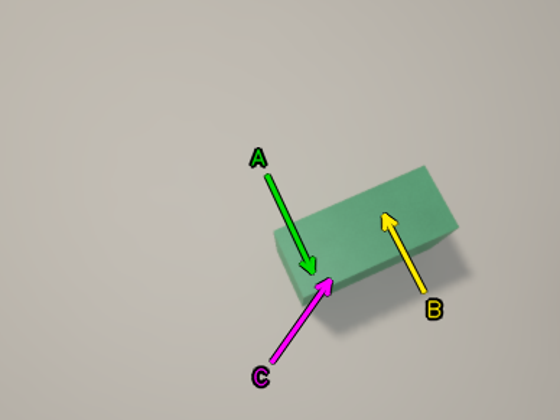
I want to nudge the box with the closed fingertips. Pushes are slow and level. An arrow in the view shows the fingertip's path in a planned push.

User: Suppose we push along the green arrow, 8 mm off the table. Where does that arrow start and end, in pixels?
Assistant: From [267, 176] to [312, 271]

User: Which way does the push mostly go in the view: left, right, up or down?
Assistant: down

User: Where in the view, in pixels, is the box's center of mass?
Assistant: [359, 240]

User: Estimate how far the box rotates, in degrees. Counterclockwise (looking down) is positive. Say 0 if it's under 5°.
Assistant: 32
